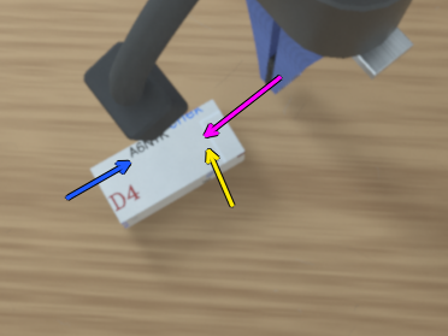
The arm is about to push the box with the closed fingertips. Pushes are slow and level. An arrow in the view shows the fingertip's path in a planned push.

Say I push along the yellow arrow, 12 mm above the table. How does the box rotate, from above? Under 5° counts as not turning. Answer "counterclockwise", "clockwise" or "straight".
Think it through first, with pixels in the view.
The push goes from (232, 205) to (208, 151).
In the view, it goes mostly up.
The center of mass is at (169, 164).
The push's line passes right of the center of mass.
Pushing up, right of the center of mass, turns it counterclockwise.
Answer: counterclockwise
